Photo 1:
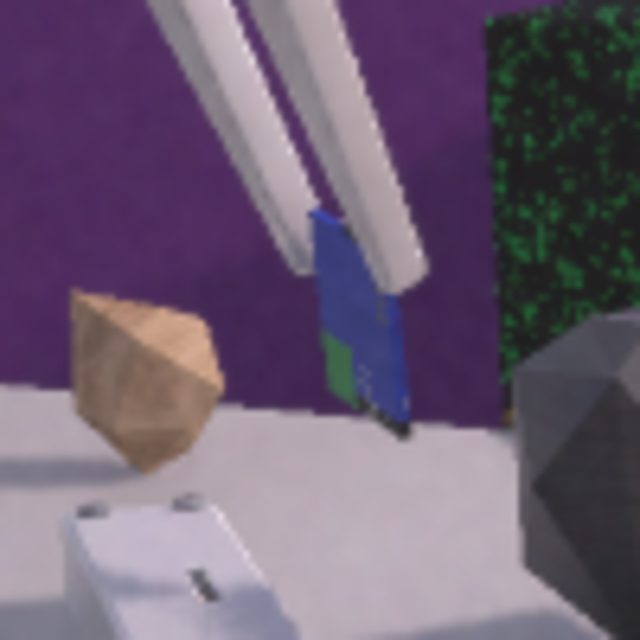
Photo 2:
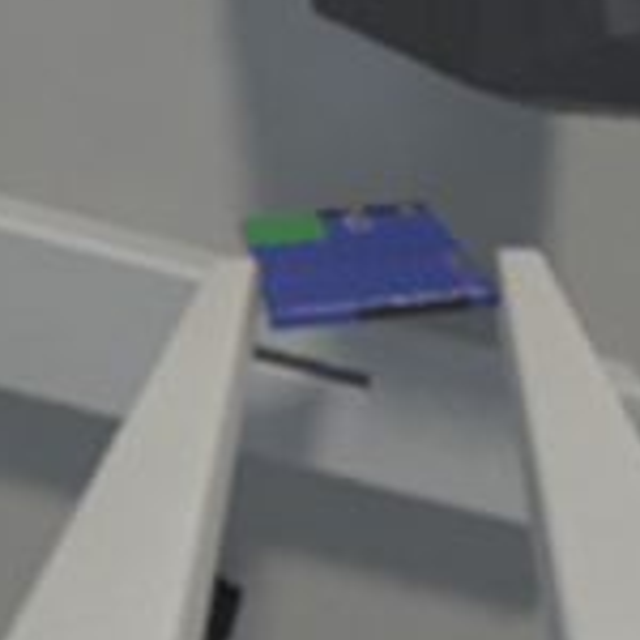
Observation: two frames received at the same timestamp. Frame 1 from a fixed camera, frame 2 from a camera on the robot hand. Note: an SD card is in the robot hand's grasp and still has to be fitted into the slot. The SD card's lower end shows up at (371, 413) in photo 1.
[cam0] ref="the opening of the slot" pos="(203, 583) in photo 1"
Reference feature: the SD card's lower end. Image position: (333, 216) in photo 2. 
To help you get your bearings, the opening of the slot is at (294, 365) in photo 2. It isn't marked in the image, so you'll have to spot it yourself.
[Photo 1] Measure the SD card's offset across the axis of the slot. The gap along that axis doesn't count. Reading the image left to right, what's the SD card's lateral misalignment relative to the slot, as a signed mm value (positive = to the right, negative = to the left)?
+28.3 mm
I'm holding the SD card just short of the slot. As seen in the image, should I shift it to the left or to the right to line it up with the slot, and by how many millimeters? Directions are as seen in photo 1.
To the left, 28.3 mm
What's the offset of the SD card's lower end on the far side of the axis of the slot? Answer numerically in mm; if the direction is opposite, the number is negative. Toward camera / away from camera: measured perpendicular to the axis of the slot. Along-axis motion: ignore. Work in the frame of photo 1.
4.2
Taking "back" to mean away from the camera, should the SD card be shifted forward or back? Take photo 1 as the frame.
forward
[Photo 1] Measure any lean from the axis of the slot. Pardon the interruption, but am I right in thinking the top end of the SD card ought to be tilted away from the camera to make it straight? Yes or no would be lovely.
Yes
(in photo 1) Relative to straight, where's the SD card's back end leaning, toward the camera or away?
It's leaning toward the camera.
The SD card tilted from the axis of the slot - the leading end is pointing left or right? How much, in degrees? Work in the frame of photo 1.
3.5° right
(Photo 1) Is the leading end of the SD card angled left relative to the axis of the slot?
no
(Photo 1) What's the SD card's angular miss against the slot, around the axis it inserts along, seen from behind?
17.7 degrees counterclockwise
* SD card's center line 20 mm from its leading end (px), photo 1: (357, 301)
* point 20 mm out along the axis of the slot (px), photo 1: (196, 461)
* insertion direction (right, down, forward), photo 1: [0.07, 0.99, 0.13]
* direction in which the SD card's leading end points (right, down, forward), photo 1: [0.15, 0.91, 0.38]
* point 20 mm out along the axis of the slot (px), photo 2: (283, 406)
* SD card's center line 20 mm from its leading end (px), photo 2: (364, 269)
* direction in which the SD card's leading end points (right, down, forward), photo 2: [-0.22, -0.29, 0.93]
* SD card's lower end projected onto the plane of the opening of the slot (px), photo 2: (340, 192)
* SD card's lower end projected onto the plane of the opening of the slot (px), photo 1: (379, 568)
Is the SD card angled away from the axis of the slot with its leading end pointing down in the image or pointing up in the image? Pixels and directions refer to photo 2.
up
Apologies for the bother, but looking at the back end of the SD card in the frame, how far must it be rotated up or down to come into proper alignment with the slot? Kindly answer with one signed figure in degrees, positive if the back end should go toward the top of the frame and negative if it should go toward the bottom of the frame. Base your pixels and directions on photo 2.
+9.2°
